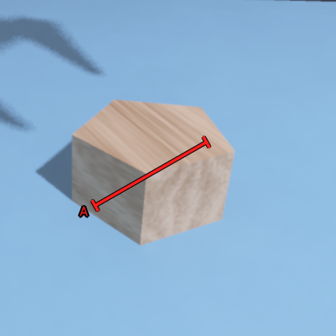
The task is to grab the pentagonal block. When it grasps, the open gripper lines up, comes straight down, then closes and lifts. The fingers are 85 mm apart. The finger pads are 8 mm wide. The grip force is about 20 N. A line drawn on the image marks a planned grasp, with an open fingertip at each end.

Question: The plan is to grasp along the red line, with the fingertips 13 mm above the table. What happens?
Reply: It's held firmly, and lifts cleanly.
